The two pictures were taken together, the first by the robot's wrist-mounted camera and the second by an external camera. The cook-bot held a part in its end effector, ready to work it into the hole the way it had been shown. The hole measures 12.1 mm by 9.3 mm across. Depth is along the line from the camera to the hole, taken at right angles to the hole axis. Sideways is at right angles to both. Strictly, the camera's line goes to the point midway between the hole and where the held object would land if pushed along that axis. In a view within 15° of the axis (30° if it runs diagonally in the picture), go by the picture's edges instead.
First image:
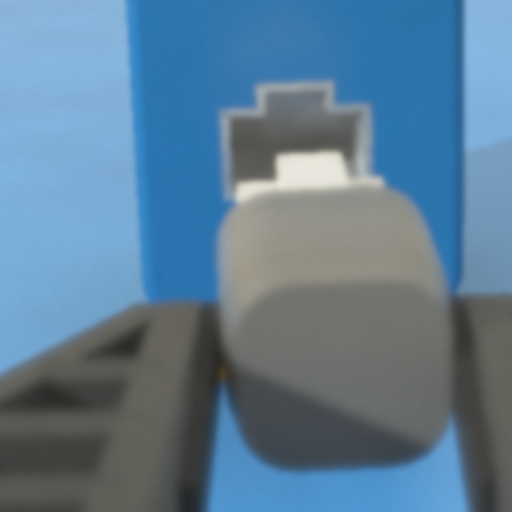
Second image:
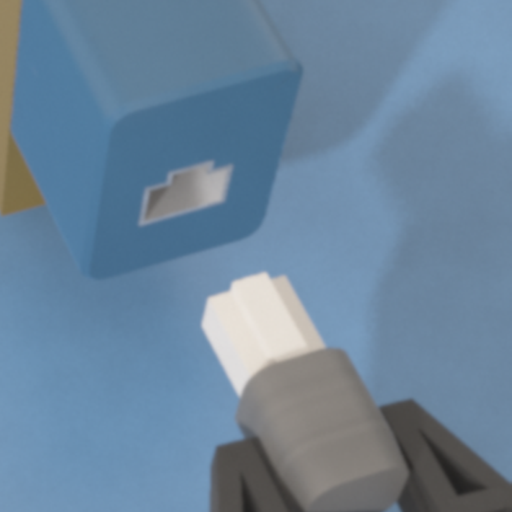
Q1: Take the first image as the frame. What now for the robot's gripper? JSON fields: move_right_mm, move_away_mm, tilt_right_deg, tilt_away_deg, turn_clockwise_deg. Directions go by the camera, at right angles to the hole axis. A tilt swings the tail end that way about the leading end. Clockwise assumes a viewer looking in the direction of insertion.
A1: {"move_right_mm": 0.0, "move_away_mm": 0.0, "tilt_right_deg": 0, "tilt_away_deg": 0, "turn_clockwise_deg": 0}
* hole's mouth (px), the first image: x=297, y=152
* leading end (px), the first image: x=310, y=218
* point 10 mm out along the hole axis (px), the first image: x=303, y=184
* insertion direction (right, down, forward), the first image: [-0.04, -0.36, 0.93]
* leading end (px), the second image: x=242, y=299
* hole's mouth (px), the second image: x=185, y=195
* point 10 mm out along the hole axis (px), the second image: x=214, y=247
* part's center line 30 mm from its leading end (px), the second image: x=338, y=473
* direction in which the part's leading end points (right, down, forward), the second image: [-0.33, -0.80, 0.50]
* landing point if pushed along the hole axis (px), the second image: x=185, y=195
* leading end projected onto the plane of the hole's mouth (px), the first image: x=297, y=152
